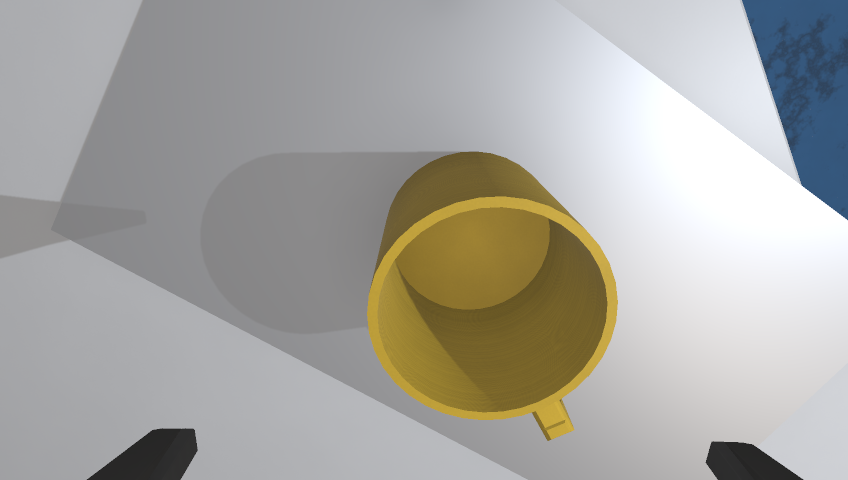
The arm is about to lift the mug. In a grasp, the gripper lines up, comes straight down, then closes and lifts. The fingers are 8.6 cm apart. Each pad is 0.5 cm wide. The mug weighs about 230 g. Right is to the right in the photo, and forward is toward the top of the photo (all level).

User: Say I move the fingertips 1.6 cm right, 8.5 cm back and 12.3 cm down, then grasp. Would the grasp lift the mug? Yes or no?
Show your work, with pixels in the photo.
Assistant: Open fingertips: [376, 397] and [563, 401]
Their height above the table: 4.5 cm
Way in: clear.
The fingers overlap it by 2.7 cm from their tips.
They only catch its edge, so the first finger pushes it aside.
Answer: No

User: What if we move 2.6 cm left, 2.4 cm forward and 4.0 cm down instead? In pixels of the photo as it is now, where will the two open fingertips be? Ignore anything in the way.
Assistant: [144, 229] and [521, 240]
